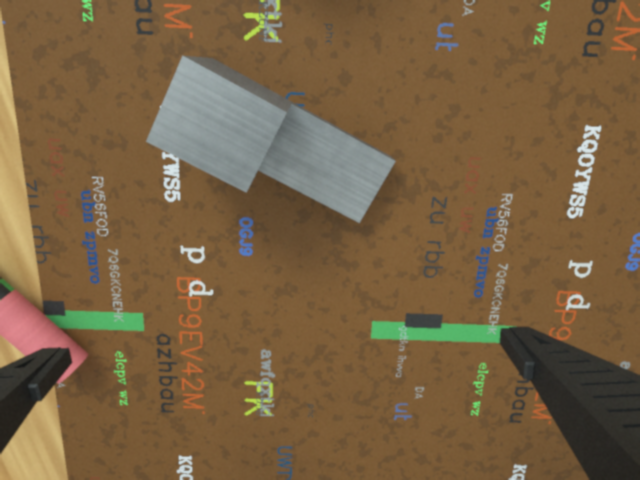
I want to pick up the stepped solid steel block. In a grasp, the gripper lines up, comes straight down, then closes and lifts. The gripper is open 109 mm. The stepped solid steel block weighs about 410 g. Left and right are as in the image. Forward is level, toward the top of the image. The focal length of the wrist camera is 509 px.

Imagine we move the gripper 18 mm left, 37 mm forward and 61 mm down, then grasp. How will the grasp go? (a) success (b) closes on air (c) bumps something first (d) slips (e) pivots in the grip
d

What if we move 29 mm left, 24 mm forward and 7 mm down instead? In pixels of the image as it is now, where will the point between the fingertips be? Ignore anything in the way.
(169, 247)

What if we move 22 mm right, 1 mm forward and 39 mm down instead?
(358, 281)

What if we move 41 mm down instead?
(291, 280)

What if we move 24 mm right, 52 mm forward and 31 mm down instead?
(371, 123)

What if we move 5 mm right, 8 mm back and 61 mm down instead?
(308, 278)

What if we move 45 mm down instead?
(292, 275)

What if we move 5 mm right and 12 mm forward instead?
(306, 303)

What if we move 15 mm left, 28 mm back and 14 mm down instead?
(239, 402)
